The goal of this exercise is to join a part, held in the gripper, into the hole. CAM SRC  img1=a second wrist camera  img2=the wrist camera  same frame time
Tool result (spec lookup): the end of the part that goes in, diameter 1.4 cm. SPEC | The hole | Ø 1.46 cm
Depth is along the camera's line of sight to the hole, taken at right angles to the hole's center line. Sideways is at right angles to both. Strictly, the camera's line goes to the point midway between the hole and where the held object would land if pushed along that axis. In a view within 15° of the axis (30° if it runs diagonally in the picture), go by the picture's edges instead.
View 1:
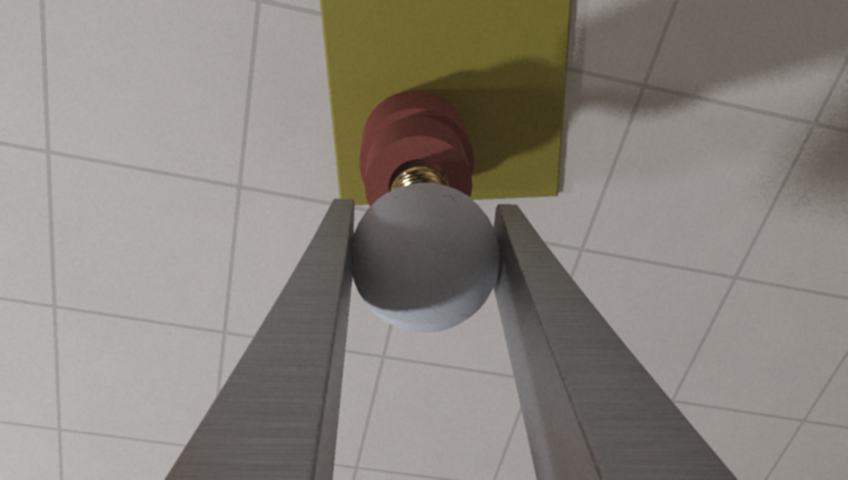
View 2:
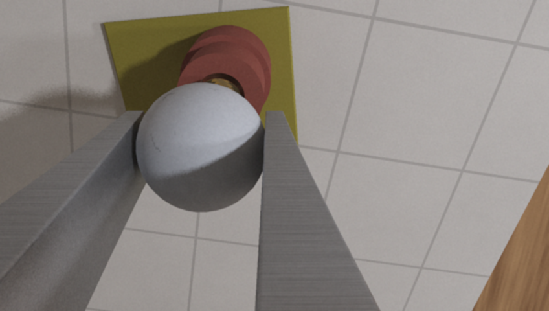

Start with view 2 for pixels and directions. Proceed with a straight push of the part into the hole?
Yes. It's lined up and straight, so slide it straight in.
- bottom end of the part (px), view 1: (419, 192)
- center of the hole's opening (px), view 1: (418, 187)
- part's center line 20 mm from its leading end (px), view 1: (422, 230)
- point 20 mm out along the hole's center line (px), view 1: (421, 224)
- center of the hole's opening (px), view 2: (220, 96)
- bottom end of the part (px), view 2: (218, 100)
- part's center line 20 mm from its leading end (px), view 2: (209, 127)
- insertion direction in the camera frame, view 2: [0.00, -0.46, 0.89]
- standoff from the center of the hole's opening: 3.0 mm
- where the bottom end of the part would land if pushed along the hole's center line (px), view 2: (220, 96)
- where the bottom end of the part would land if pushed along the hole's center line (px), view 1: (419, 187)
